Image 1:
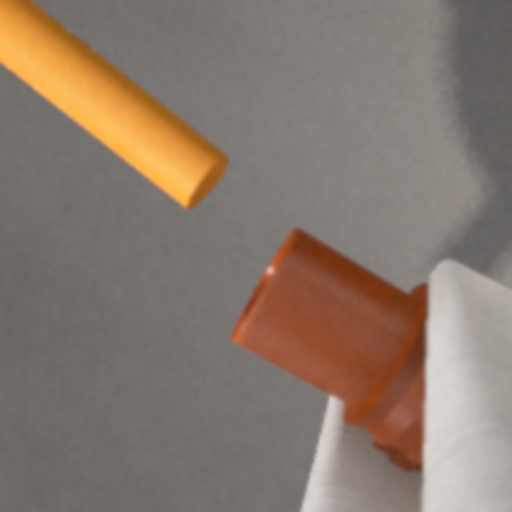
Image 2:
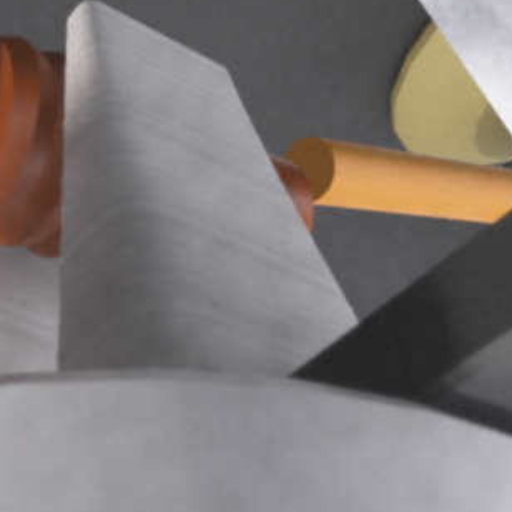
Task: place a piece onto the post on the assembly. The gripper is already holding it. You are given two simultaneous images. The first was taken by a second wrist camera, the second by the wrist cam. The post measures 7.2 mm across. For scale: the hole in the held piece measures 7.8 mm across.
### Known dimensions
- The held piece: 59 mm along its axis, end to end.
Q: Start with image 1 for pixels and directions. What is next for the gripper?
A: Swing the piece's tail end 8 degrees down in the image and 11 degrees closer to the camera, pivoting on its leading end. Move the piece 4.7 mm up in the image and 6.6 mm farther from the camera. Then push it straight on.
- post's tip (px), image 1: [208, 183]
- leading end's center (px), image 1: [263, 282]
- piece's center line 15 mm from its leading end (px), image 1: [386, 354]
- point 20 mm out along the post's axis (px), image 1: [353, 297]
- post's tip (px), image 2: [307, 169]
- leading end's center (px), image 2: [265, 225]
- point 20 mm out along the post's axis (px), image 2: [176, 151]
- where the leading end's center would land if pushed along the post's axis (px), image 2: [341, 231]
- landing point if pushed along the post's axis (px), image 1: [168, 208]
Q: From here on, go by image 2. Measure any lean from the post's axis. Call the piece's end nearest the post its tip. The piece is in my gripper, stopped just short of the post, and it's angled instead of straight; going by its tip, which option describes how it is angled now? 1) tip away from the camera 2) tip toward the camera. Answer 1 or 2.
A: 2
